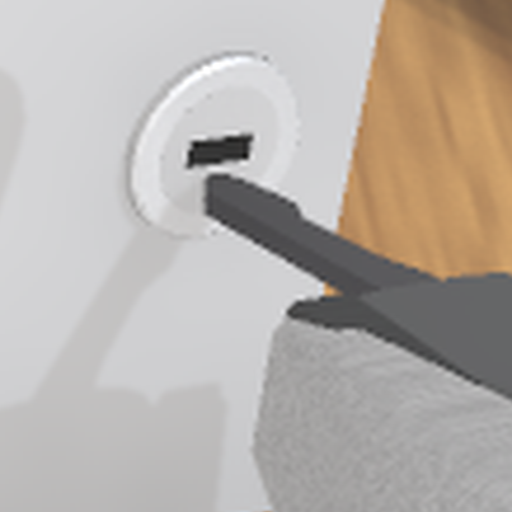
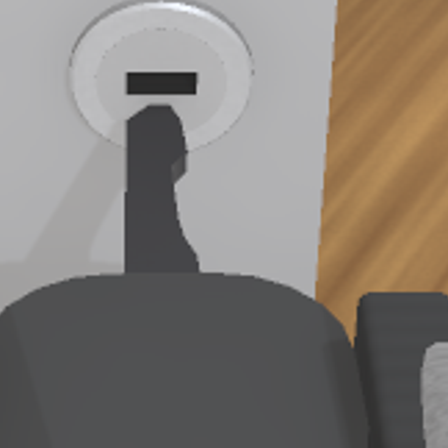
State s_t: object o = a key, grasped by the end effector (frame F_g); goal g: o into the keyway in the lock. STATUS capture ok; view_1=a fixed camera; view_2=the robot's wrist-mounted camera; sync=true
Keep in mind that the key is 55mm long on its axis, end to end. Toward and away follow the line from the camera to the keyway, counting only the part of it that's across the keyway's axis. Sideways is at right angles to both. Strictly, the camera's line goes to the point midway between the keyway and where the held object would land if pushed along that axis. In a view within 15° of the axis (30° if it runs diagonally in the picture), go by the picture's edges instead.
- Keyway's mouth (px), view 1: x=219, y=150
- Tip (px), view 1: x=213, y=185
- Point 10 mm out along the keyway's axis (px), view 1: x=289, y=202
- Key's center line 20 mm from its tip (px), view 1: x=361, y=269
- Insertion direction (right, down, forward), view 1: [-0.42, -0.45, 0.79]
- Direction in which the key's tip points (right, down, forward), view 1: [-0.44, -0.35, 0.83]
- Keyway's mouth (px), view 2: x=161, y=83
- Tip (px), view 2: x=159, y=113
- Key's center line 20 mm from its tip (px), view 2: x=162, y=236
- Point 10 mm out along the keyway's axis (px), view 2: x=161, y=149
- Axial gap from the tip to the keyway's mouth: 0.3 mm
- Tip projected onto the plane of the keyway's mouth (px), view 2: x=159, y=111
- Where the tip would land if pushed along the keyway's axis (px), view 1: x=211, y=184

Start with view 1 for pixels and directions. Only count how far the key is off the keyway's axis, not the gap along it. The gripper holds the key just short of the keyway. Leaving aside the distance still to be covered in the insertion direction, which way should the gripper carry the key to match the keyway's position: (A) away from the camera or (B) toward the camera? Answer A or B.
B

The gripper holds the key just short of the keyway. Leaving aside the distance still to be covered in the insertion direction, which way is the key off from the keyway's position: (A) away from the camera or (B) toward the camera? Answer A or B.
A

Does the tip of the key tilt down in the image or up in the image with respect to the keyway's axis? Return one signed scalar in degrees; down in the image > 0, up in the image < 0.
5

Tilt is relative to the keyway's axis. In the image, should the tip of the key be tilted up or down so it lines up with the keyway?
up

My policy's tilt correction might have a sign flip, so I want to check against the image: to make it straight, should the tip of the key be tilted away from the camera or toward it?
The tip should be tilted toward the camera.

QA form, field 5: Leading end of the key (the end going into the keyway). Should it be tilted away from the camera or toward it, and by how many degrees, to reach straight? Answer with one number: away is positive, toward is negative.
-3°

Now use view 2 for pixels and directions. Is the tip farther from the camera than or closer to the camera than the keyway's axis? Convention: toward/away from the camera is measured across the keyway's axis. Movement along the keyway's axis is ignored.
Farther

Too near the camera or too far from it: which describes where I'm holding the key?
Too far from it.
